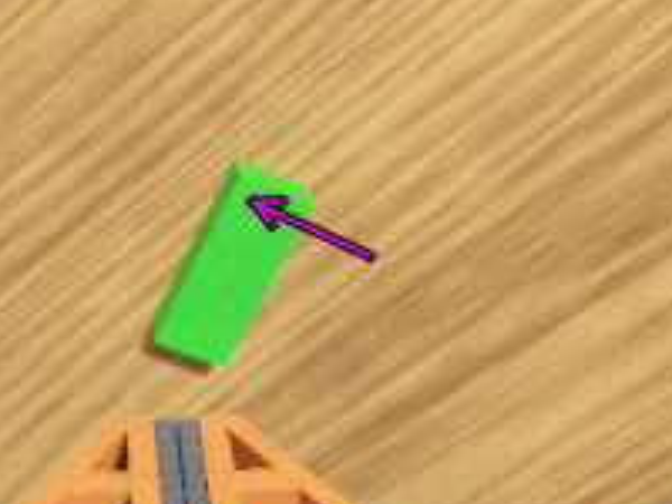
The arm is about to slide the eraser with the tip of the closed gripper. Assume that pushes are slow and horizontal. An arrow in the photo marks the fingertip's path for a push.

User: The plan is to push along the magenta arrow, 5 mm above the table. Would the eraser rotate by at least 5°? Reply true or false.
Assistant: true
